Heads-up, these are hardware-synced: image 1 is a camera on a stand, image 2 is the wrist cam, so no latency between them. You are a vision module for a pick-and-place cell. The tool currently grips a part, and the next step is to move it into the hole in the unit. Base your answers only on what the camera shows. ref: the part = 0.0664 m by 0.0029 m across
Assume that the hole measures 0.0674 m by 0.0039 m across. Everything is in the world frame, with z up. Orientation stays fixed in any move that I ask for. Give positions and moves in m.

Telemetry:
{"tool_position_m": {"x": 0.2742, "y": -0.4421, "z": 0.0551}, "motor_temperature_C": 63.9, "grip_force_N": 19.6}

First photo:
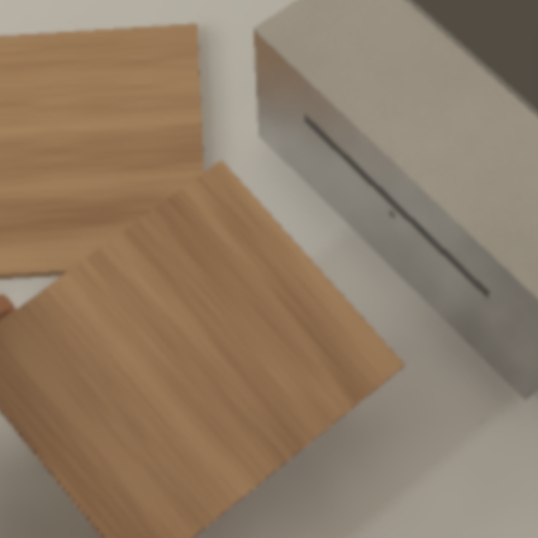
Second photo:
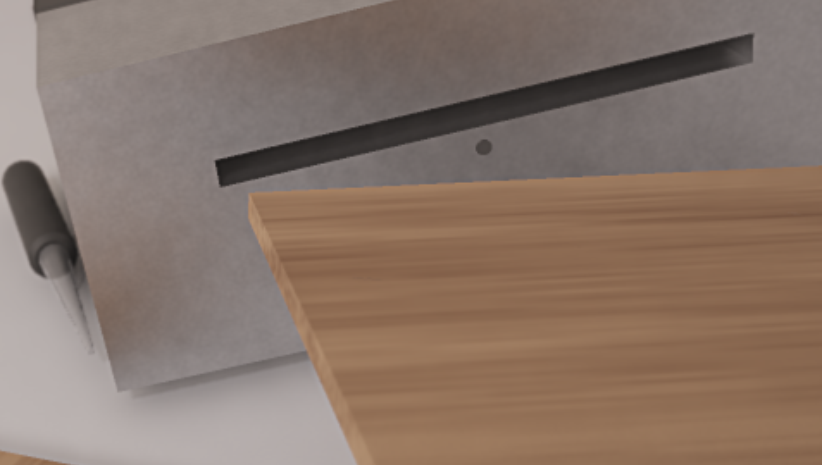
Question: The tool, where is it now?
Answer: {"x": 0.2742, "y": -0.4421, "z": 0.0551}

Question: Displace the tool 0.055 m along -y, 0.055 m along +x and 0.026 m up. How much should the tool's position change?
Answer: {"x": 0.0550, "y": -0.0550, "z": 0.0260}
